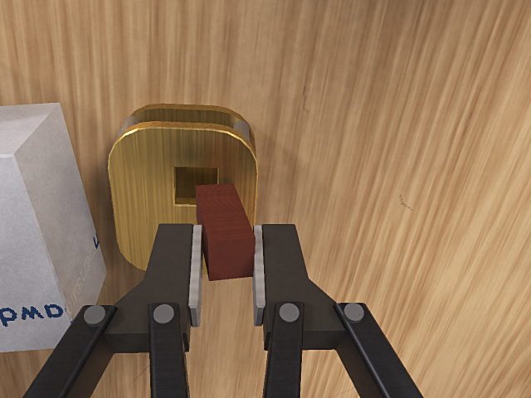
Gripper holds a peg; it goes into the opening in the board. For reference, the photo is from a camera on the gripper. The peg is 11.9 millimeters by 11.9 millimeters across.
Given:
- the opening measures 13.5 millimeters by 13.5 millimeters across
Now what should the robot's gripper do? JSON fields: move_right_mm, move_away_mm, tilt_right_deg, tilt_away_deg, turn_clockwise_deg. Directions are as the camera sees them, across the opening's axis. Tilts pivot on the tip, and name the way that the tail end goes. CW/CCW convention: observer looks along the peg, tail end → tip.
{"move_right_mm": -6.3, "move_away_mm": -2.7, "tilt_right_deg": -9, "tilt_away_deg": 6, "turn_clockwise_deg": 1}
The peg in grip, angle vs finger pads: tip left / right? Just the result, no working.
left
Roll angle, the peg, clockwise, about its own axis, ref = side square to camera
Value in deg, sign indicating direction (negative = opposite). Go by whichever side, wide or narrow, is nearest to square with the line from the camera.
14
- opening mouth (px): [195, 187]
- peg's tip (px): [214, 201]
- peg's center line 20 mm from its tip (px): [224, 232]
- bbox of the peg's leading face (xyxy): [195, 183, 233, 219]
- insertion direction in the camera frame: [-0.06, -0.52, 0.85]
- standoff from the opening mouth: 0.0031 m
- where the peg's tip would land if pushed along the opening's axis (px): [215, 196]
